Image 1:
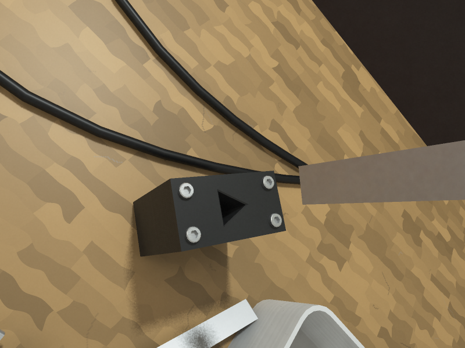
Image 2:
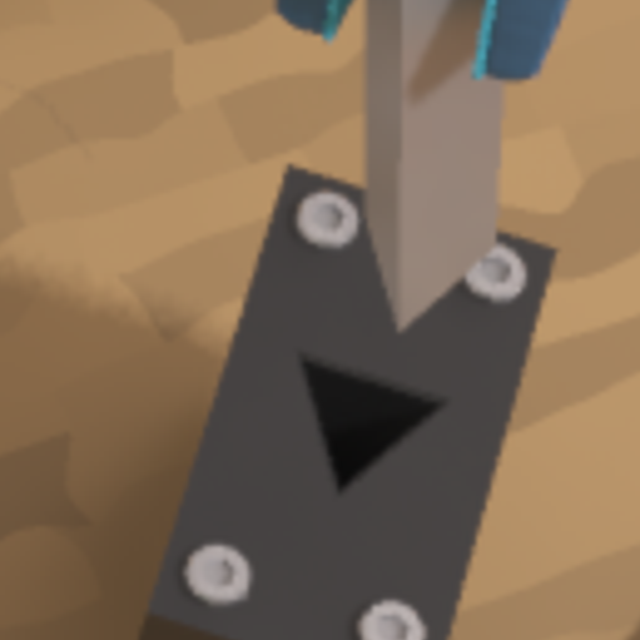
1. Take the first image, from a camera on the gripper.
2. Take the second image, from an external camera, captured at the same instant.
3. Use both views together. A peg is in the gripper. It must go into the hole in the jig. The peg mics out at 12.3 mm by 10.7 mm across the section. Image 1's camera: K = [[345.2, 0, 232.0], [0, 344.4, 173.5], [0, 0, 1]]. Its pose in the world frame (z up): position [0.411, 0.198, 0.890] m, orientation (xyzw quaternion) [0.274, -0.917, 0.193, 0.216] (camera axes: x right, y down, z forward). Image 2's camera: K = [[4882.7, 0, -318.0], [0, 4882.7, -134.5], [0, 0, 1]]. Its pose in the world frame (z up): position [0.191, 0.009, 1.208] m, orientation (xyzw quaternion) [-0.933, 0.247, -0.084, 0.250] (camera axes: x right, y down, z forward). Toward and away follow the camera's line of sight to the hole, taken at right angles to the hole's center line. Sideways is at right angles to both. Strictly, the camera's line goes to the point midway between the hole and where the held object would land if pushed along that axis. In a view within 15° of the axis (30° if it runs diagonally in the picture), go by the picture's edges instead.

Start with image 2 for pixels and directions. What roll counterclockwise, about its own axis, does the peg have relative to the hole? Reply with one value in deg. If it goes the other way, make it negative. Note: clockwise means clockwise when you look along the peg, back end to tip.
-1

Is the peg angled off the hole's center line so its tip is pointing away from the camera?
Yes

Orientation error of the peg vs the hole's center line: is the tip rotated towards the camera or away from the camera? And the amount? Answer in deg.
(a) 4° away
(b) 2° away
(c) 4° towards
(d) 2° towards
a

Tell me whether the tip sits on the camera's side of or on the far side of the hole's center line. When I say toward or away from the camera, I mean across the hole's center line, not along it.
Camera's side

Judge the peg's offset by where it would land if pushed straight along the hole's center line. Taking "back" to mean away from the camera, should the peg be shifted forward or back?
back

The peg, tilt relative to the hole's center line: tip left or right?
Right

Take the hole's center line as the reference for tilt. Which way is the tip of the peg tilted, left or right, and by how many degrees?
Right, 8 degrees
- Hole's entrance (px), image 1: (230,206)
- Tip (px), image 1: (306,184)
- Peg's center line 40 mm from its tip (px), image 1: (435,172)
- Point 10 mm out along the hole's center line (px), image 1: (242,202)
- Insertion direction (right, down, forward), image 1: [-0.50, 0.24, 0.83]
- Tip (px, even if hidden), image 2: (419,267)
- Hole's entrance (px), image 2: (360,415)
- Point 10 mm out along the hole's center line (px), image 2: (376,373)
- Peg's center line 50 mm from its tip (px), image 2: (424,5)
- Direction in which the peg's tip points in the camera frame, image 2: [0.12, 0.50, 0.86]
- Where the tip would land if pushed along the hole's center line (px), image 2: (349,455)
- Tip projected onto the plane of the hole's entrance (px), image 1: (239,205)
